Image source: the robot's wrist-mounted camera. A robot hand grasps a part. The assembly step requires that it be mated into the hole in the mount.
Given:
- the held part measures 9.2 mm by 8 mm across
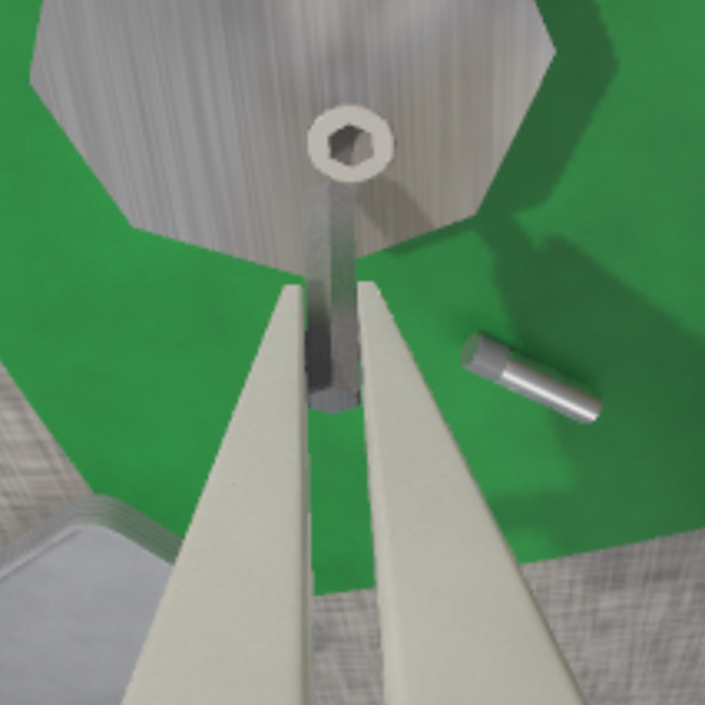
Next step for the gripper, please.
Tilt the part's rear end 4 deg to the left and 14 deg toward the viewer, pivoting on its tip. Twist it 3 deg anticlockwise, as seen from its rear end. Shift the part 3 mm to the right and 2 mm toward the viewer. Then push it straight in.
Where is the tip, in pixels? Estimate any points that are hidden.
(330, 195)
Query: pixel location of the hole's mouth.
(350, 146)
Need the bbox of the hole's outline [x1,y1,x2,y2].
[327, 124, 373, 166]
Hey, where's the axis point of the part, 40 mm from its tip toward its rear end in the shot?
(333, 395)
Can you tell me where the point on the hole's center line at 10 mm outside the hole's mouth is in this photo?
(349, 173)
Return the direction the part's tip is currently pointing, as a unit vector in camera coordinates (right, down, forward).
[-0.01, -0.79, 0.61]
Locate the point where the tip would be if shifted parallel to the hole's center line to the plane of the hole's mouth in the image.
(333, 154)
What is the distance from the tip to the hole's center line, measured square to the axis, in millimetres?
4 mm
